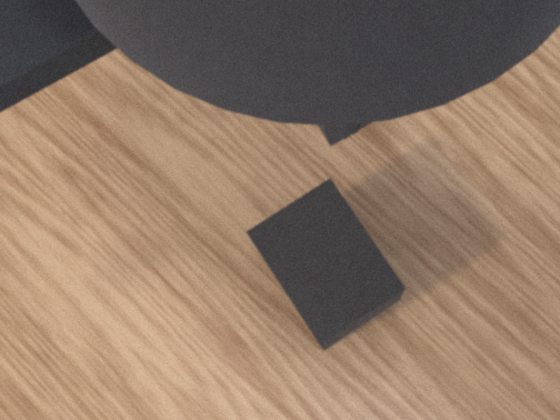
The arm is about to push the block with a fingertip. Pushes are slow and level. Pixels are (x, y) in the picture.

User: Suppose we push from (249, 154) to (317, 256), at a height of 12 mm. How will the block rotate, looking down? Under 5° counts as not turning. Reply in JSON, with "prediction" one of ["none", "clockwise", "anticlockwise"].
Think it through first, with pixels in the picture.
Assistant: In the picture, it goes mostly down.
The center of mass is at (326, 268).
The push's line passes through the center of mass.
Pushing down, through the center of mass, slides it with almost no turn.
Answer: {"prediction": "none"}
